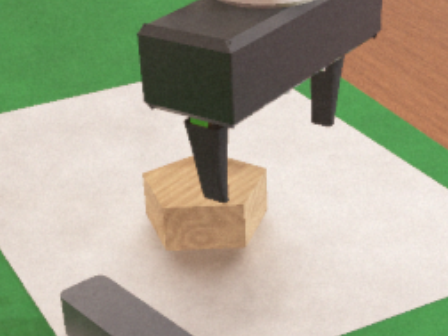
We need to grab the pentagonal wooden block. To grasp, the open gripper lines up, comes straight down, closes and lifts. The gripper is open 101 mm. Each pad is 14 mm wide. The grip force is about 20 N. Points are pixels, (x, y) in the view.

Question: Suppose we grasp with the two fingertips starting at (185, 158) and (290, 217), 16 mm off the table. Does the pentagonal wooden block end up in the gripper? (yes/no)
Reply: yes
